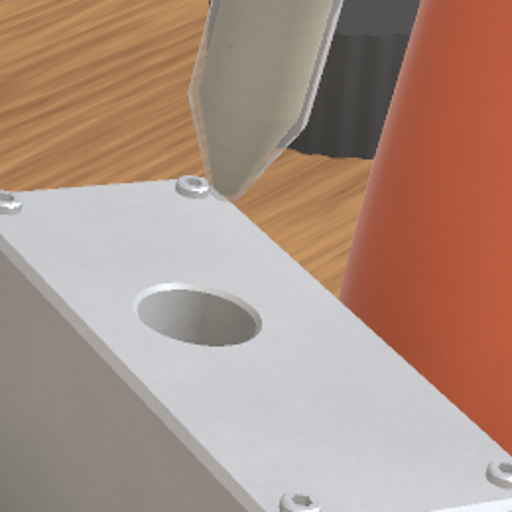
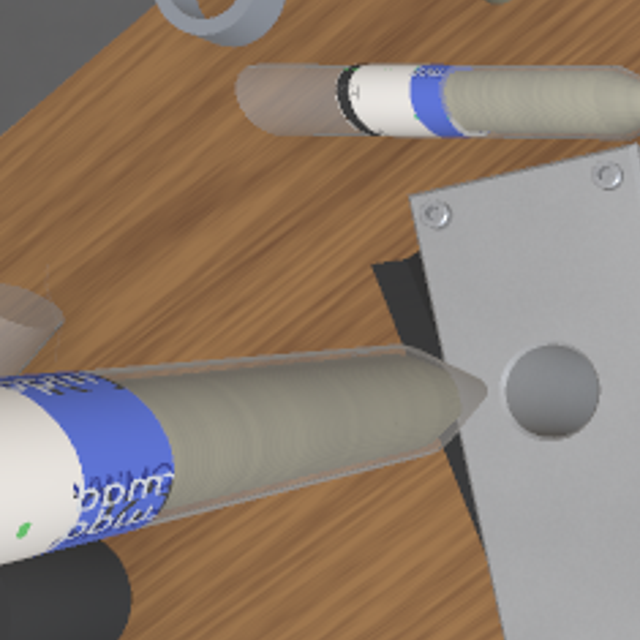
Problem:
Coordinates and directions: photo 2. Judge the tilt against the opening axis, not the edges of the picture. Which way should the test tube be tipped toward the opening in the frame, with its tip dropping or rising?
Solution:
dropping

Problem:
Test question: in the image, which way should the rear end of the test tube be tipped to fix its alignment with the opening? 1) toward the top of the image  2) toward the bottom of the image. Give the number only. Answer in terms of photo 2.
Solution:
1

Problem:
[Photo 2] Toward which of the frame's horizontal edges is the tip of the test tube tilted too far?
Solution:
Toward the top edge

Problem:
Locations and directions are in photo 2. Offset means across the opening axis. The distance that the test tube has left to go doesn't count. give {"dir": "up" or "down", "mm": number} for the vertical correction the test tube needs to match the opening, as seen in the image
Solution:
{"dir": "up", "mm": 1.6}

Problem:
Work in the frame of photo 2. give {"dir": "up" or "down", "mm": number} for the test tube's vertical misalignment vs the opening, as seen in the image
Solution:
{"dir": "down", "mm": 1.6}

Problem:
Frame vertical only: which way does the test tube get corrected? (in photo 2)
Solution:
Toward the top
